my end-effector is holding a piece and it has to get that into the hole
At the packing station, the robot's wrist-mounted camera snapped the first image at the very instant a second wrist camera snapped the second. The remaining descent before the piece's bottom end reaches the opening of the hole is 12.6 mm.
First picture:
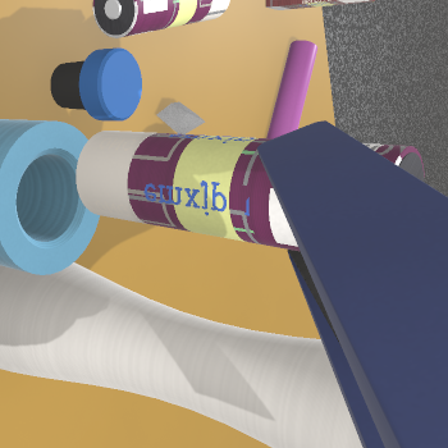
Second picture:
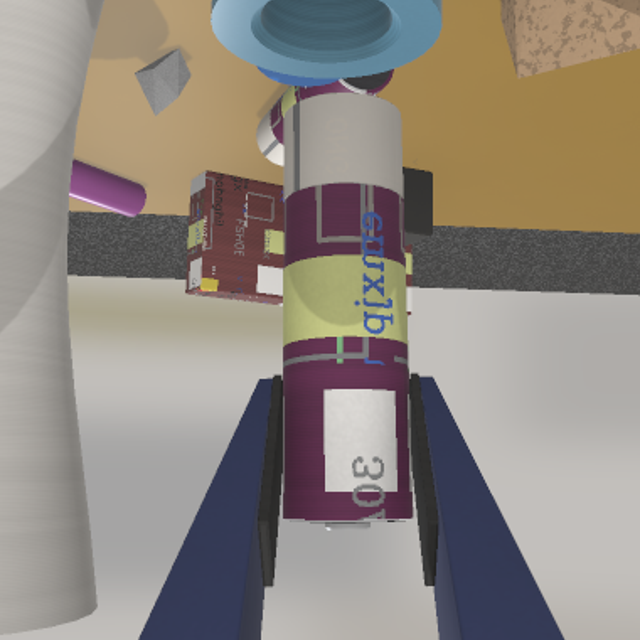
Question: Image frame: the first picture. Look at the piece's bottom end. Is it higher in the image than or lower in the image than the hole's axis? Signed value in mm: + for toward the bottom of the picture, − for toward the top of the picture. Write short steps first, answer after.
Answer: Tip at (105,173), hole at (53,199)
Gap along the axis ≈ 12.6 mm
Pushed straight in, it lands at (67,169)
Its miss has a component of 31.2 px toward the top of the picture
Scale that way ≈ 3.89 px/mm
Offset = 31.2 / 3.89 = 8.0 mm
Final answer: -8.0

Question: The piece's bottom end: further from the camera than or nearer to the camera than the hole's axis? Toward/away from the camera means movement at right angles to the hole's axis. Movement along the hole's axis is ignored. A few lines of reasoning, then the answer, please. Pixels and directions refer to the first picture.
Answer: The first picture: tip at (105,173), hole at (53,199)
The second picture: tip at (342,117), hole at (326,29)
Let g be the gap along the axis, d the offset away from the first picture's camera, and s the offset downward in the first picture
s ≈ -8.0 mm
In the first picture it looks 11.6 mm out along the axis: 0.72 g + 0.69 d + 0.02 s = 11.6
In the second picture it looks 3.2 mm across the axis (right is positive): -0.68 d - 0.74 s = 3.2
Solving: g = 12.5 mm, d = 4.0 mm
Final answer: further

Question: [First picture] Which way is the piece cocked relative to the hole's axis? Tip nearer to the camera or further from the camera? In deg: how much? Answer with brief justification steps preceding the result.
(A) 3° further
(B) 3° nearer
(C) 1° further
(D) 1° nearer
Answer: If it were straight, the piece would be seen about 51° from end-on
It's seen about 48° from end-on
Its back end leans 51 - 48 = 3° nearer to the camera, so its tip points further from the camera
Final answer: A
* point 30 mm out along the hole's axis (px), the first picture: (149,213)
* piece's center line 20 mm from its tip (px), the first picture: (170,180)
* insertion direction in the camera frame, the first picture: [-0.77, -0.12, 0.63]
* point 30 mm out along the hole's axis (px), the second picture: (322,197)
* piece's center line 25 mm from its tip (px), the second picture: (344,251)
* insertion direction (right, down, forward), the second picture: [0.02, -0.99, 0.17]
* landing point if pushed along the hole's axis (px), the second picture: (343,52)
